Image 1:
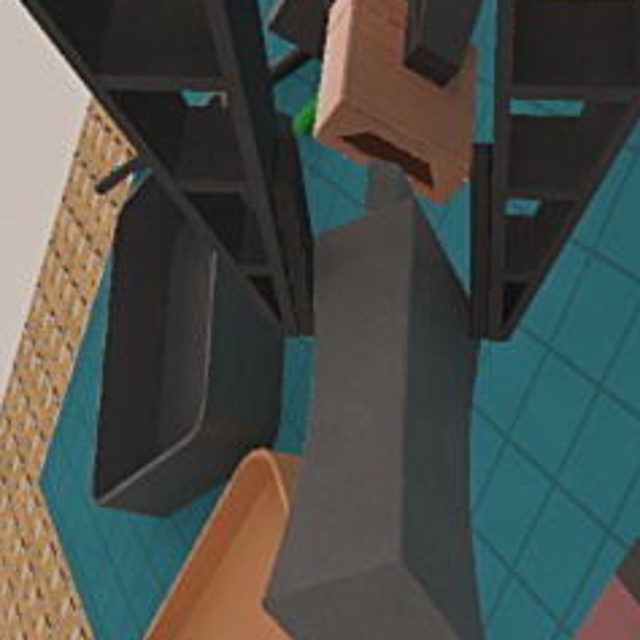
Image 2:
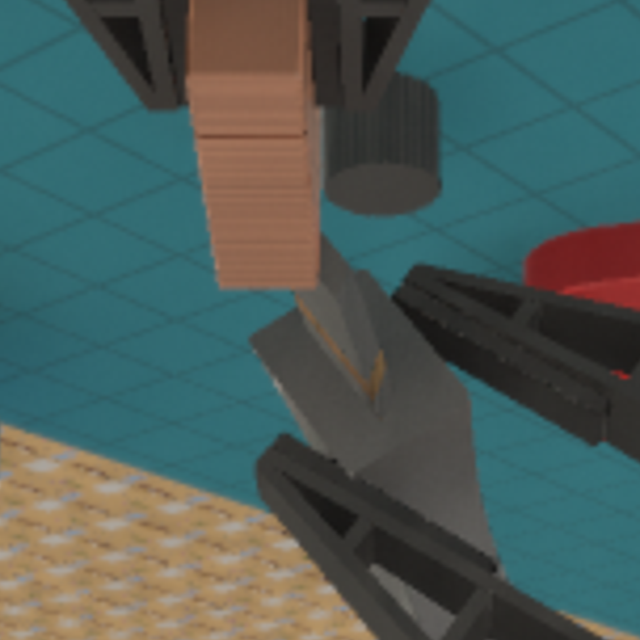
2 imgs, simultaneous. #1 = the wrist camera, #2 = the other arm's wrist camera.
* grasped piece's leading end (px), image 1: (404, 197)
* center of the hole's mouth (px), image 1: (393, 157)
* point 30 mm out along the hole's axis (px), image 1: (379, 318)
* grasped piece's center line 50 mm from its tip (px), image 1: (391, 446)
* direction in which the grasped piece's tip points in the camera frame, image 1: [-0.02, -0.77, 0.64]
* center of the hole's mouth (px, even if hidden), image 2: (272, 186)
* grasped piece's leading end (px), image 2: (311, 244)
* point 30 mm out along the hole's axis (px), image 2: (290, 361)
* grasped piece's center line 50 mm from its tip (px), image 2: (410, 513)
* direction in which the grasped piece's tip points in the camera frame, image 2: [-0.19, -0.52, -0.83]
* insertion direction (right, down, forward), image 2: [0.00, -0.46, -0.89]
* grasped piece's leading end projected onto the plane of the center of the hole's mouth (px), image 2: (306, 180)
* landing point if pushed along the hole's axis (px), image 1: (408, 146)
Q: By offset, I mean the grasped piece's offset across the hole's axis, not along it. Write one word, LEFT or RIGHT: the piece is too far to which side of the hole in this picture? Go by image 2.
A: RIGHT
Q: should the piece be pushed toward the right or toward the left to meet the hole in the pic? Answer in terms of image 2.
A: toward the left
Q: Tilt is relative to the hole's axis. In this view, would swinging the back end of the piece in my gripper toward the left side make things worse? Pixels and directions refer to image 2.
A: No
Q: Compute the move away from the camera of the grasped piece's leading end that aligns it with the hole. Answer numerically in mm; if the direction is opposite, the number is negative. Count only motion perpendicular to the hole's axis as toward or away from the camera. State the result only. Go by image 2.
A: -0.4
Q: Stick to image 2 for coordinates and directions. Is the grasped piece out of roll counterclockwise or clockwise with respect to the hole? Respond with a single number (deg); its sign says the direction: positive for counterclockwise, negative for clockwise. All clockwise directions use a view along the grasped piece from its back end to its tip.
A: -32.2
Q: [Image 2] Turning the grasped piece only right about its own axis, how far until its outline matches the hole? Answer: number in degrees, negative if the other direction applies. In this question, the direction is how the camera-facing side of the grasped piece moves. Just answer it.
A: -32.2
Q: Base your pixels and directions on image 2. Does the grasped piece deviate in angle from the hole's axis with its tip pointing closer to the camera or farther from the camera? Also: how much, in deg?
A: farther, 5.8 deg
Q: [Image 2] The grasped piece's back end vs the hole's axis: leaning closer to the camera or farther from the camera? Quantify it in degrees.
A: closer, 5.8 deg
